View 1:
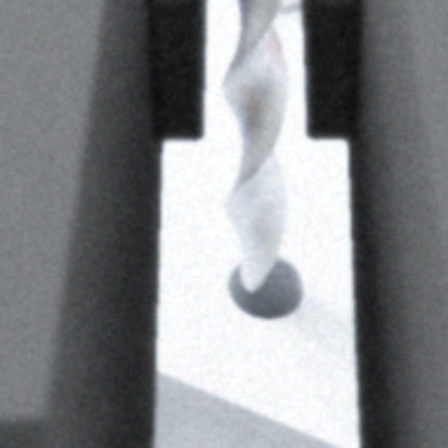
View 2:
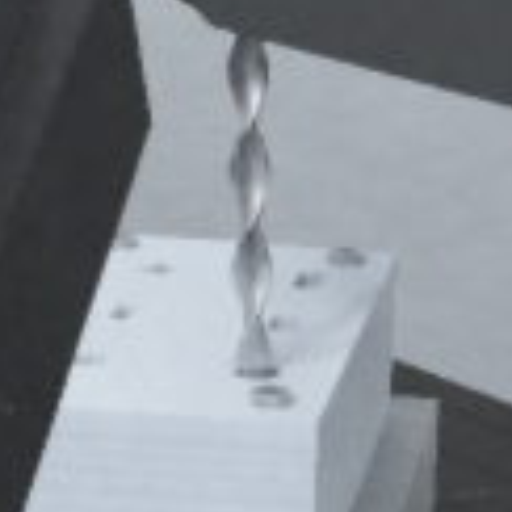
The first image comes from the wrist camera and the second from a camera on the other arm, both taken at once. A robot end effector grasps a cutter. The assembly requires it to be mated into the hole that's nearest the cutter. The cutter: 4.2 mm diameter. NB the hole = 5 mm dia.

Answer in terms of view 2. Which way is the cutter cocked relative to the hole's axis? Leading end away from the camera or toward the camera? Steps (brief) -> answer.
Leading end at (253,362)
30 mm back along its center line: (247,83)
If it were straight, that would be at (263,81)
The difference has a component of 2.0 px toward the camera
At about 1.97 px/mm, that's 2.0 / 1.97 = 1.0 mm
Its rear end leans asin(1.0 / 30) = 2° that way, so its leading end points away from the camera
Answer: away

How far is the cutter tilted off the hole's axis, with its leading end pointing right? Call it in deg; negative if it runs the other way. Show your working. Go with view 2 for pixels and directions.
Leading end at (253,362)
30 mm back along its center line: (247,83)
If it were straight, that would be at (263,81)
The difference has a component of 15.0 px left
At about 10.01 px/mm, that's 15.0 / 10.01 = 1.5 mm
Its rear end leans asin(1.5 / 30) = 3° that way, so its leading end points right
Answer: 3

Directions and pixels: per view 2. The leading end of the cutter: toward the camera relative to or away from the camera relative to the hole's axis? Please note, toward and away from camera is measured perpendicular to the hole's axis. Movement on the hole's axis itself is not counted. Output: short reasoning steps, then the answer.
View 2: leading end at (253,362), hole at (257,371)
View 1: leading end at (255,265), hole at (267,286)
Let g be the gap along the axis, d the offset away from view 2's camera, and s the offset to the right in view 2
s ≈ -0.4 mm
In view 2 it looks 1.0 mm out along the axis: 0.95 g + 0.3 d = 1.0
In view 1 it looks -0.8 mm across the axis (right is positive): 0.97 d - 0.23 s = -0.8
Solving: g = 1.3 mm, d = -0.9 mm
Answer: toward
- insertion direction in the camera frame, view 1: [-0.02, 0.78, 0.63]
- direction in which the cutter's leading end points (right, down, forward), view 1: [0.00, 0.81, 0.59]
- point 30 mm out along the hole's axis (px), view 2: (267,92)
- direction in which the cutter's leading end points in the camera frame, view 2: [-0.04, 0.96, 0.28]
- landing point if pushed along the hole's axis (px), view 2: (253,374)
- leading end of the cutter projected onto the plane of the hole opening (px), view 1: (255,277)

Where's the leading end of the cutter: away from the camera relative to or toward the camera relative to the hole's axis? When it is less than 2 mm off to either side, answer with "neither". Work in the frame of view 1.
neither
